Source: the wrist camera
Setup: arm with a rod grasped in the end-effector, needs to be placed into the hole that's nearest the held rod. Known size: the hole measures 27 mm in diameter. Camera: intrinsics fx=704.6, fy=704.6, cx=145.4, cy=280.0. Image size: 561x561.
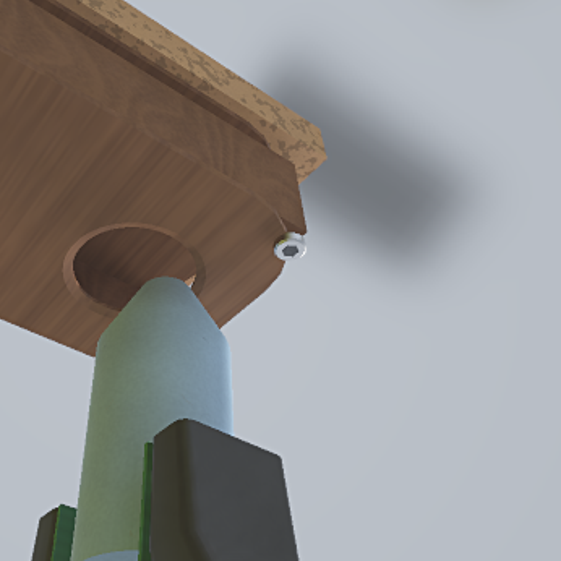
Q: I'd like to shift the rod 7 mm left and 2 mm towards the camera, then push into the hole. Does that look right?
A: Yes. It's already straight, so go ahead.
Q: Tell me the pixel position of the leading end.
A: (165, 294)
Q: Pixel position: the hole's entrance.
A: (134, 275)
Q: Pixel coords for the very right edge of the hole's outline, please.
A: (196, 277)
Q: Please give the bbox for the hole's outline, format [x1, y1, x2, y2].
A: [72, 230, 196, 315]
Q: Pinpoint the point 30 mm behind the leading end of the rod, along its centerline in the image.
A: (160, 414)
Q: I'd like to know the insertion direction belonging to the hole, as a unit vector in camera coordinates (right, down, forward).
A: [0.03, -0.73, 0.68]
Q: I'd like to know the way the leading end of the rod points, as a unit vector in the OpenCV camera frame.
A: [0.05, -0.73, 0.68]
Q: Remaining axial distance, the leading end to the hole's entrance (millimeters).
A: 3 mm
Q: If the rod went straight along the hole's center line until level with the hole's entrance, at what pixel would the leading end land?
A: (166, 282)
